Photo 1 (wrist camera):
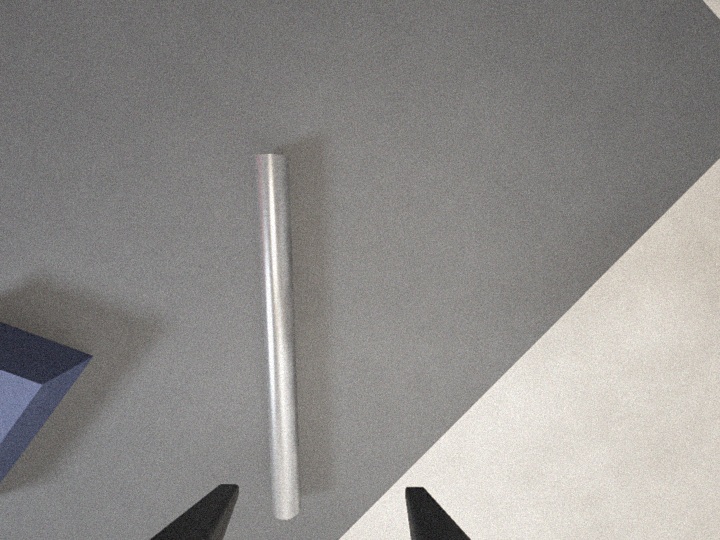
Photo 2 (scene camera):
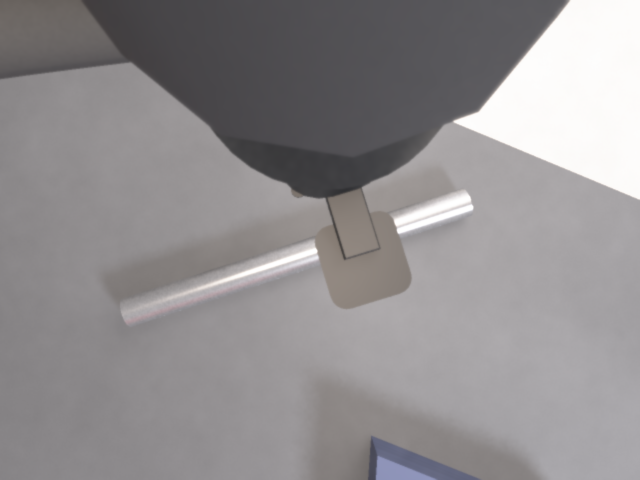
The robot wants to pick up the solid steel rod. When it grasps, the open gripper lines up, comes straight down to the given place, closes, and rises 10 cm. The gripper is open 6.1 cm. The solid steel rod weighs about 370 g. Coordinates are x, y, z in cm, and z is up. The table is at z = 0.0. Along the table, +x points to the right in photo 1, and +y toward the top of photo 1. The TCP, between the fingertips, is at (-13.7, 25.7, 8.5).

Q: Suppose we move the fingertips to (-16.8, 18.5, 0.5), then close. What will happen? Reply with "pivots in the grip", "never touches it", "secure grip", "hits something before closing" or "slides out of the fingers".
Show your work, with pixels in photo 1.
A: Open fingertips: (236, 493) and (335, 494)
Their height above the table: 0.5 cm
Way in: clear.
The fingers overlap it by 1.2 cm from their tips.
Width at the pads: 1.6 cm
Once gripped, the pads press on it head-on.
Weight: about 370 g
Center of mass: (280, 347), 9.7 cm horizontally from the middle of where it's gripped
That's more twist than the pads can resist.
Answer: pivots in the grip

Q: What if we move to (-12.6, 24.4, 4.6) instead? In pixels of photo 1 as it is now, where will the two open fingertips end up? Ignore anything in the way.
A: (289, 451) and (416, 452)

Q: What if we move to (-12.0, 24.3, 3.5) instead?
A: (305, 438) and (425, 439)

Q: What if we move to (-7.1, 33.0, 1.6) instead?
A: (401, 264) and (518, 266)

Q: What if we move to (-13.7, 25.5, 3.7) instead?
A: (270, 420) and (392, 421)

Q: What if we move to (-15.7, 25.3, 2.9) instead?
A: (236, 415) and (353, 416)

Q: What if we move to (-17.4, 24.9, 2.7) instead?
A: (205, 419) and (321, 421)

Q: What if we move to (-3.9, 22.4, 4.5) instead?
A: (468, 485) and (591, 486)
